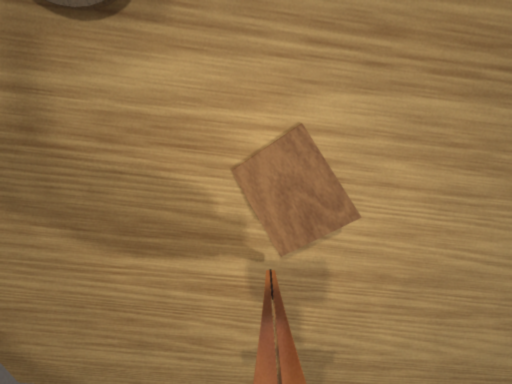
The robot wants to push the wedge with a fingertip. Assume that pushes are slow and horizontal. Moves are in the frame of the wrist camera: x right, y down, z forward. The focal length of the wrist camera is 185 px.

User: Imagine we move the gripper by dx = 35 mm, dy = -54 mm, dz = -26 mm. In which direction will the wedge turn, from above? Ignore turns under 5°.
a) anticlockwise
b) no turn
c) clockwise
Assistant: a
